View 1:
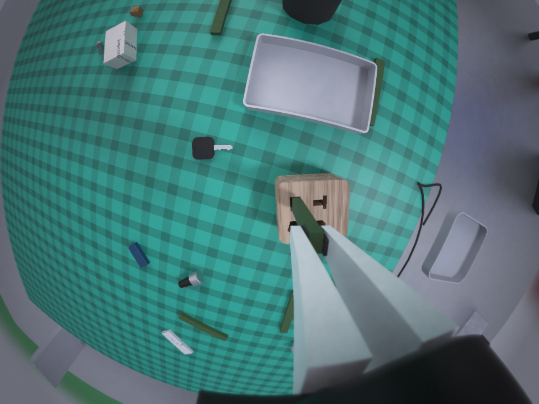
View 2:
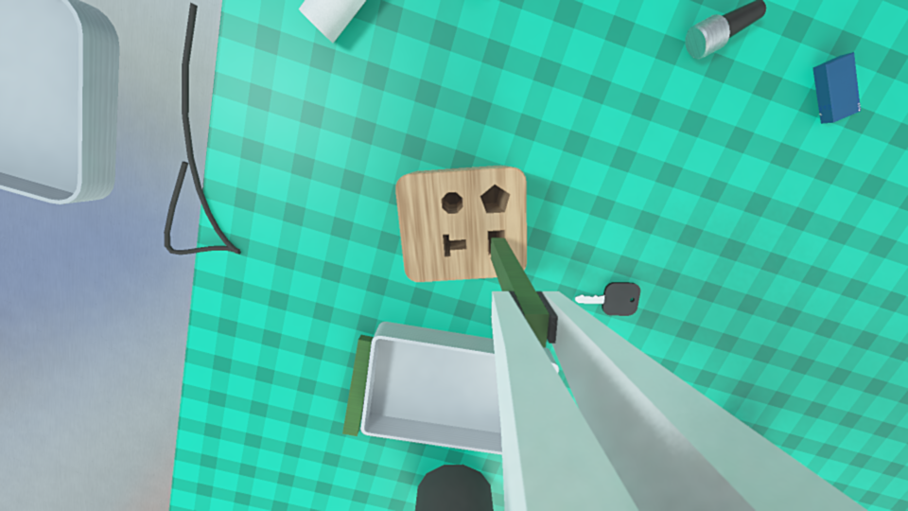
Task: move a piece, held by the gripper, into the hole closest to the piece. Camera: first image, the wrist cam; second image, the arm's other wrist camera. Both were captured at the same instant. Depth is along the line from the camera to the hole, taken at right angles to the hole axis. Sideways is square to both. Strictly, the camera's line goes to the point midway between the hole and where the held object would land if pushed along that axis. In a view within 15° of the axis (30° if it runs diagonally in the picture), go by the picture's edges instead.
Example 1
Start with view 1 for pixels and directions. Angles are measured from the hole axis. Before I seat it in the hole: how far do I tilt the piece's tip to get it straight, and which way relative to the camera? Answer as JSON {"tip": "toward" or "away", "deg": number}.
{"tip": "toward", "deg": 3}
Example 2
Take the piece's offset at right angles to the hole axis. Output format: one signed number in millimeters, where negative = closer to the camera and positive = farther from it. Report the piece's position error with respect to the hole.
-1.9
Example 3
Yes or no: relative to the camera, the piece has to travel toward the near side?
No
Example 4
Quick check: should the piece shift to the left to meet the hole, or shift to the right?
It should shift to the left.
